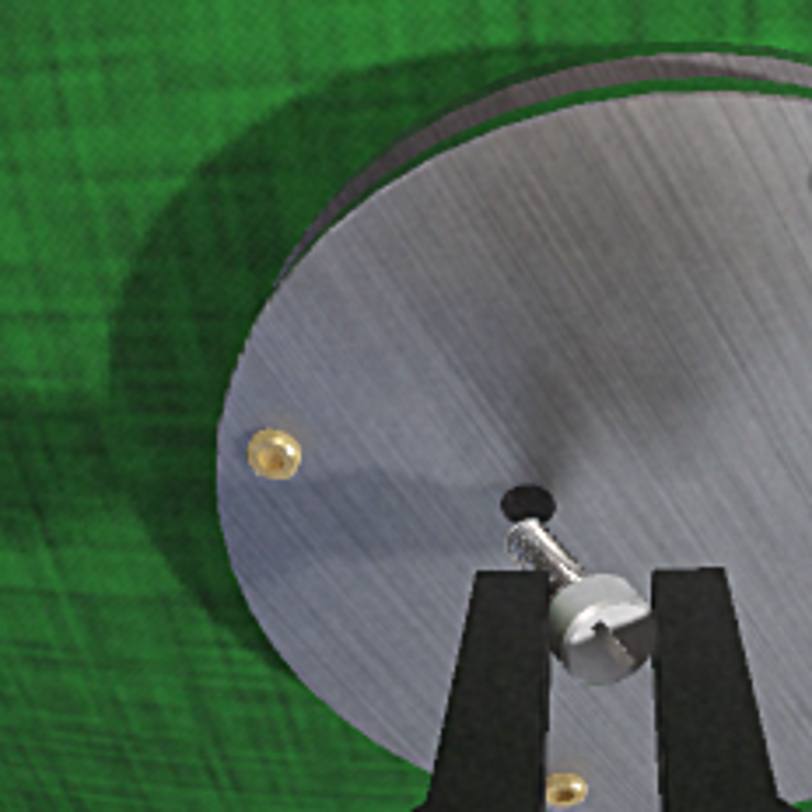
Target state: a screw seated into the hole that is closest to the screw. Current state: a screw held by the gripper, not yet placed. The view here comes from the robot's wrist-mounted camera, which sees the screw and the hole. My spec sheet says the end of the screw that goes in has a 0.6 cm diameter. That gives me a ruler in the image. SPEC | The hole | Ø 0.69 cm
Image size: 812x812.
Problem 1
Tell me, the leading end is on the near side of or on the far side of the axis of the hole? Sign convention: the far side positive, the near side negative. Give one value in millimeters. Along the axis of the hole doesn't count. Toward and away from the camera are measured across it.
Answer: +3

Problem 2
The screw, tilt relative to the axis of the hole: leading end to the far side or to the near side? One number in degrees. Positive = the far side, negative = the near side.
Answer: +14

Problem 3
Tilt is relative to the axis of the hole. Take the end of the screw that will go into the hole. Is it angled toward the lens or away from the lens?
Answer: Away from the lens

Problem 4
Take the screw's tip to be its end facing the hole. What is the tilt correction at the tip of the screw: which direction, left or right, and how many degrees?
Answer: Right, 22°

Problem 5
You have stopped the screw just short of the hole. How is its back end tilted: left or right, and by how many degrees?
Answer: Right, 22°

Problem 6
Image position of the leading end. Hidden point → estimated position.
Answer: [526, 539]

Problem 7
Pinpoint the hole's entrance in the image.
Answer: [528, 506]

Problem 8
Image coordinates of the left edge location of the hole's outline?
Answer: [500, 504]

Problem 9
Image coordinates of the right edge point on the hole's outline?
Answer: [556, 508]

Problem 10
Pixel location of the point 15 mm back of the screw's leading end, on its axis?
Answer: [572, 596]

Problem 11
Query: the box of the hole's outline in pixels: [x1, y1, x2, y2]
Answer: [501, 484, 556, 526]

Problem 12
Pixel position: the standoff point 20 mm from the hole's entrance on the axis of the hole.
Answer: [520, 615]

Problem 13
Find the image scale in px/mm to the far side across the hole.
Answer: 6.1

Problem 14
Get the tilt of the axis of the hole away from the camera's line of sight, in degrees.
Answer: 39

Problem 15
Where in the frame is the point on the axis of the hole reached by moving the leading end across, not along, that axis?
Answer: [527, 523]

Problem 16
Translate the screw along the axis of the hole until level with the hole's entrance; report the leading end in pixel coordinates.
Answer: [527, 521]

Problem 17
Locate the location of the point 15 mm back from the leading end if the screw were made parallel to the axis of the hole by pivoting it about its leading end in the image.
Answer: [520, 621]
